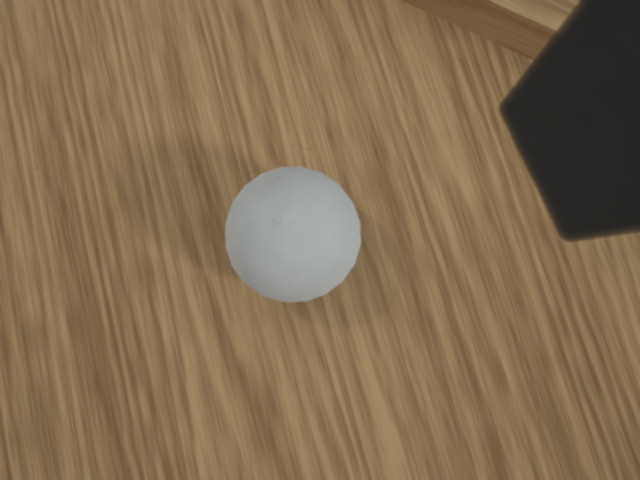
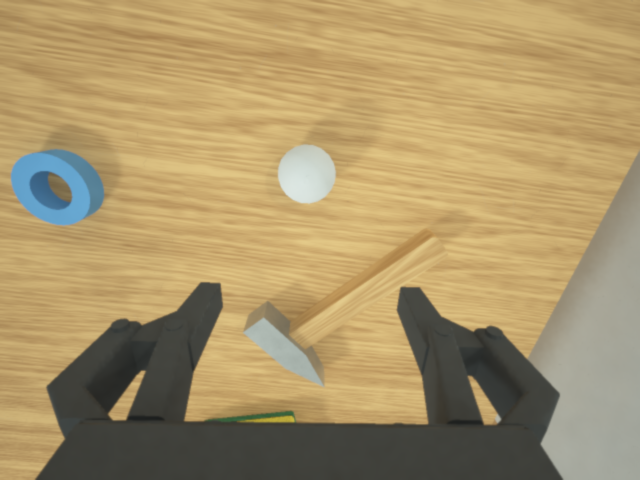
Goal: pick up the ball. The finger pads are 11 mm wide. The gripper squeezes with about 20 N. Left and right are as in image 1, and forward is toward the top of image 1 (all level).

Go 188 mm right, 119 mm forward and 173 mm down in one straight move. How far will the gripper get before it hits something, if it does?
About 231 mm
